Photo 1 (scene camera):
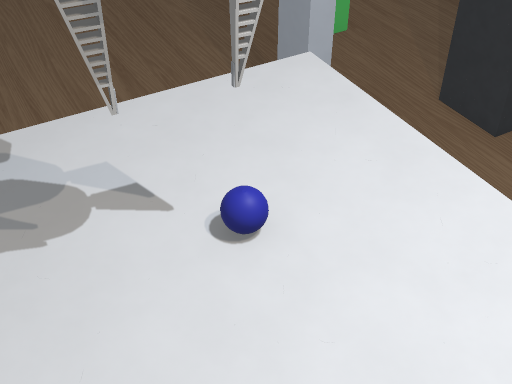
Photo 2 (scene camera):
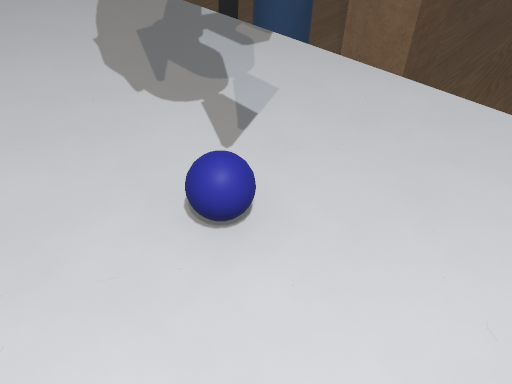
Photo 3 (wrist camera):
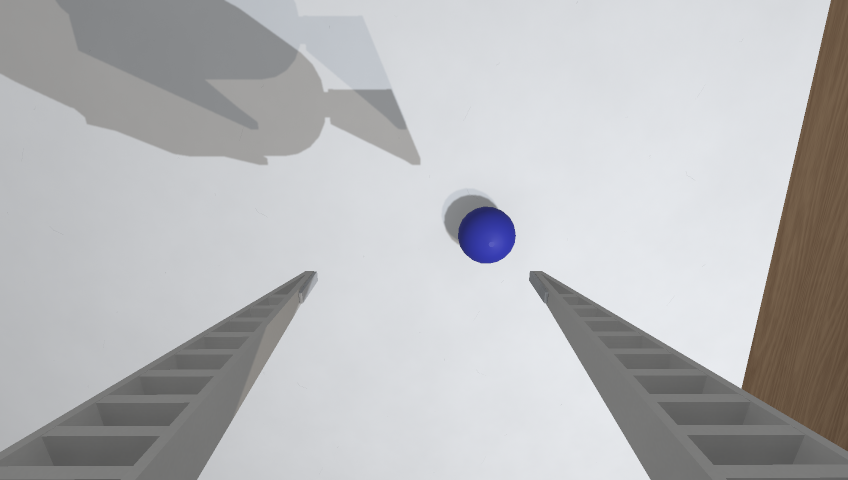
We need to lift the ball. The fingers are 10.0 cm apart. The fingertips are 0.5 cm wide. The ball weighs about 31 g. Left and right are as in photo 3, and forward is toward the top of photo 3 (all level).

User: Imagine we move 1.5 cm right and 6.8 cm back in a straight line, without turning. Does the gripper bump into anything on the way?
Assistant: No
